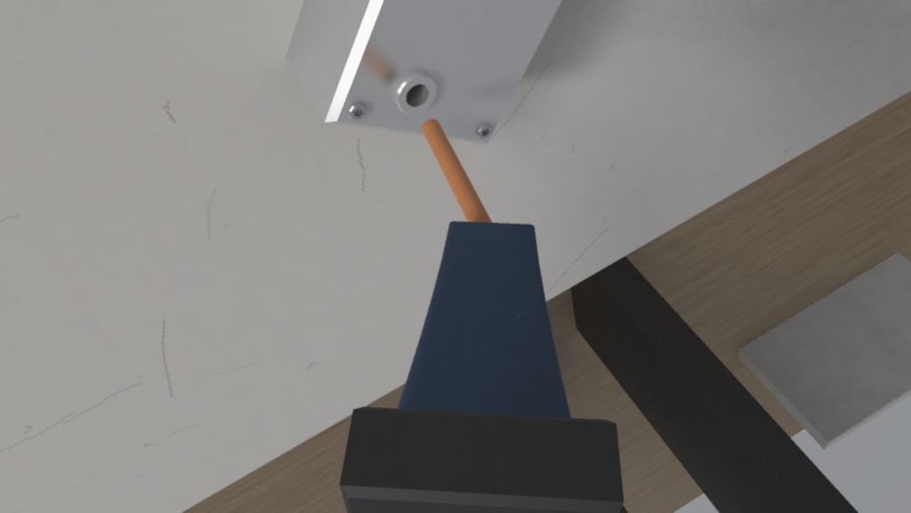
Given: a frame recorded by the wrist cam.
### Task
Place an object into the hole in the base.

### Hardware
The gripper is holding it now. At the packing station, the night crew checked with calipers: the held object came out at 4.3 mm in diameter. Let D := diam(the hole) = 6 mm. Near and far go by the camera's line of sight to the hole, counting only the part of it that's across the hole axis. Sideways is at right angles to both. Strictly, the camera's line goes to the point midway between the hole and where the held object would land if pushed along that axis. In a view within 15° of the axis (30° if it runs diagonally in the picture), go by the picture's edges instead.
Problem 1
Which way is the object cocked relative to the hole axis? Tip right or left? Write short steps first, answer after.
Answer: Tip at (430, 126)
30 mm back along its center line: (474, 211)
If it were straight, that would be at (494, 206)
The difference has a component of 18.2 px left
At about 4.94 px/mm, that's 18.2 / 4.94 = 3.7 mm
Its rear end leans asin(3.7 / 30) = 7° that way, so its tip points right
Answer: right

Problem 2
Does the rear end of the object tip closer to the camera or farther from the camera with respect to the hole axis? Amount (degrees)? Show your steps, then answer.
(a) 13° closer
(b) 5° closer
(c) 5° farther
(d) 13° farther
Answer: If it were straight, the object would be seen about 44° from end-on
It's seen about 39° from end-on
Its rear end leans 44 - 39 = 5° closer to the camera, so its tip points farther from the camera
Answer: b

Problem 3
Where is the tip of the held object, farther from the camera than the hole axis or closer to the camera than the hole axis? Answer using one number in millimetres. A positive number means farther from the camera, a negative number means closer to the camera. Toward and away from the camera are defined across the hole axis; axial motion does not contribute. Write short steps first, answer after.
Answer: Tip at (430, 126), hole at (417, 95)
Gap along the axis ≈ 9.2 mm
Pushed straight in, it lands at (413, 104)
Its miss has a component of 4.5 px farther from the camera
Scale that way ≈ 3.24 px/mm
Offset = 4.5 / 3.24 = 1.4 mm
Answer: 1.4

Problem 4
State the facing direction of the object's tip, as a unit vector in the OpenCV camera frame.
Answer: [-0.32, -0.69, 0.65]

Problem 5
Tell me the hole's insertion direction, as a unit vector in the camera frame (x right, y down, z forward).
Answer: [-0.46, -0.66, 0.60]

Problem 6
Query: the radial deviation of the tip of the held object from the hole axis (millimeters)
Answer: 2.5
